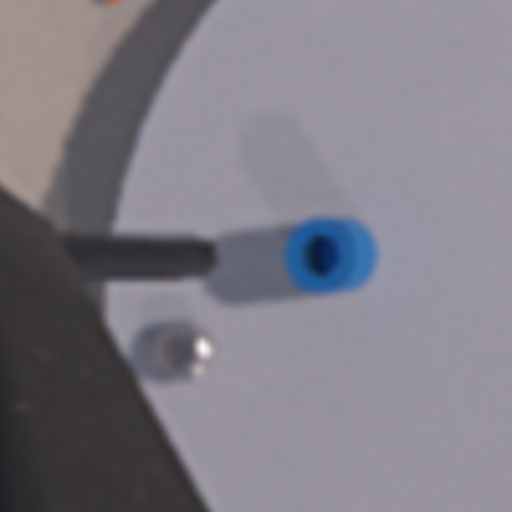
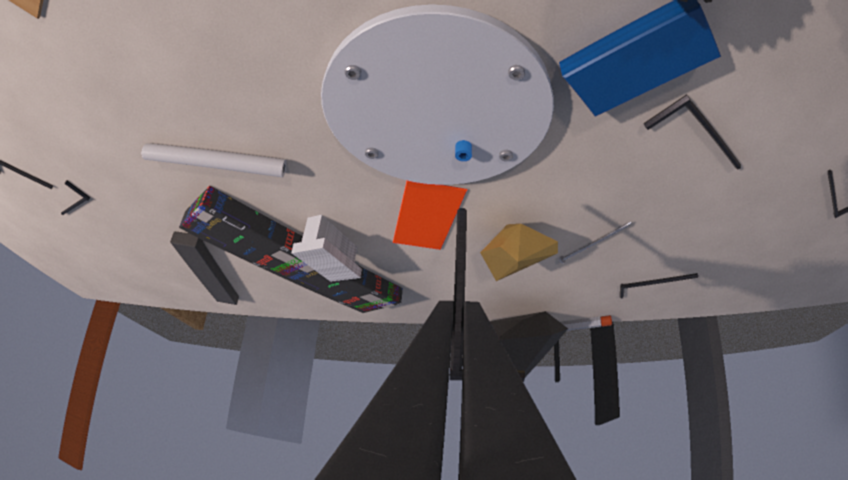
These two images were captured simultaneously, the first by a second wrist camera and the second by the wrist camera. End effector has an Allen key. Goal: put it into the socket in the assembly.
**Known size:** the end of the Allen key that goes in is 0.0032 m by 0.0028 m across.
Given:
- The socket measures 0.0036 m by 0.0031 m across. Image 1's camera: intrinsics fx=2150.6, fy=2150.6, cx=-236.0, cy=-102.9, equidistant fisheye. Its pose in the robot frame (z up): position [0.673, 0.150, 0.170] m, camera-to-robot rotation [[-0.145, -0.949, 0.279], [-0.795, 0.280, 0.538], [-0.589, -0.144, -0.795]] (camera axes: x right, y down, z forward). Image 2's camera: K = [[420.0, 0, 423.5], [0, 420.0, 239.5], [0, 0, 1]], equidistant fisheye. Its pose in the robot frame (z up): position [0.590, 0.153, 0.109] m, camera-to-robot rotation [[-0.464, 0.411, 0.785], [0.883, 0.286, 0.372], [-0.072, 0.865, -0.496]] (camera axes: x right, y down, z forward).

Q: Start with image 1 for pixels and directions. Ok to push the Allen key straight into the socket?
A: Yes. It's lined up and straight, so slide it straight in.
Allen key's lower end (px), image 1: (199,256)
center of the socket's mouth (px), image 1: (320,255)
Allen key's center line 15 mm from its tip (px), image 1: (100,257)
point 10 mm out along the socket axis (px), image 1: (271,256)
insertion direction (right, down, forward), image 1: [0.59, 0.14, 0.80]
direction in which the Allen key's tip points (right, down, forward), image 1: [0.59, 0.14, 0.79]
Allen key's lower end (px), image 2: (462,209)
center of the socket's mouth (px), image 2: (463,156)
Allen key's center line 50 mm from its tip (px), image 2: (456,364)
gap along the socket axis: 23 mm
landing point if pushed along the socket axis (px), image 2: (463,155)
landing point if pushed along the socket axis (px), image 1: (320,255)
